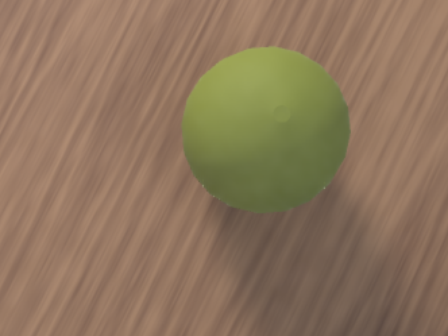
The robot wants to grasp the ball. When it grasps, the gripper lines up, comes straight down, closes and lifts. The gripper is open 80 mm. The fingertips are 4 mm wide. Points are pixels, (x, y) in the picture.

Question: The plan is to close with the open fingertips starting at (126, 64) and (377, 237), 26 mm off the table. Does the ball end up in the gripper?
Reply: Yes.
